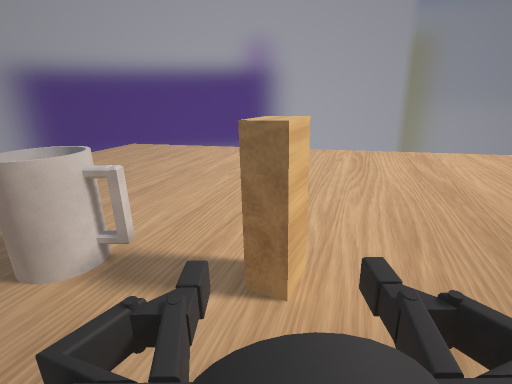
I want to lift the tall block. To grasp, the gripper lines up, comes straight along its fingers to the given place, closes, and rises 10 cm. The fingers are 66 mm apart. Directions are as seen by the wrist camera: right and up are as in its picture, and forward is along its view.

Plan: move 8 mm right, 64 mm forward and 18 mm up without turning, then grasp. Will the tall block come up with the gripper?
No

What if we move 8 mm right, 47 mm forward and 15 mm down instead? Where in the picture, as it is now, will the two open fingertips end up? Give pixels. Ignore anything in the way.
[235, 279] and [345, 276]

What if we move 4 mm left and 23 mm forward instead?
[209, 263] and [336, 260]

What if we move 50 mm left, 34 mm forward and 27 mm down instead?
[129, 305] and [247, 303]

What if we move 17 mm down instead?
[209, 314] and [359, 312]

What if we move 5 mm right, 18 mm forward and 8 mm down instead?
[224, 282] and [356, 280]

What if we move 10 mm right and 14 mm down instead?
[231, 307] and [382, 305]

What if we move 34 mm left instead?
[132, 276] and [282, 273]

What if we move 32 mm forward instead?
[219, 259] and [338, 256]
